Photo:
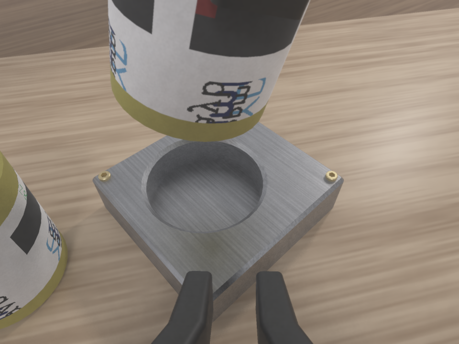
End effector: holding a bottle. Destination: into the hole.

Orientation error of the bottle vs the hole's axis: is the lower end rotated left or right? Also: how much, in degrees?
Left, 14 degrees

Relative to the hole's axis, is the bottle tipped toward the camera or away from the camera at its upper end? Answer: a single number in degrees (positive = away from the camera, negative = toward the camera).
-3

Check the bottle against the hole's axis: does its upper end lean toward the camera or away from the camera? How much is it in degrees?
Toward, 3 degrees

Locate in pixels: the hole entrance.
x=204, y=178

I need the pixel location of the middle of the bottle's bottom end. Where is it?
x=190, y=90

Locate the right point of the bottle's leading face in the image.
x=256, y=98

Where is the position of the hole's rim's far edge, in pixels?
x=200, y=138

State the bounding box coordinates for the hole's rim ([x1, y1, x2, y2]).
[145, 138, 263, 229]

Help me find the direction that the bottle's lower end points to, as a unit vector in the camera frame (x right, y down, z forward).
[-0.24, 0.62, 0.74]

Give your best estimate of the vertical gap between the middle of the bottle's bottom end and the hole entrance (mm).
54.0 mm

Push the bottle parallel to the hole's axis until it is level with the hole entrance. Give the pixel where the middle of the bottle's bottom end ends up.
x=200, y=182

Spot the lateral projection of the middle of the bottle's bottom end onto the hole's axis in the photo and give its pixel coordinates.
x=196, y=86
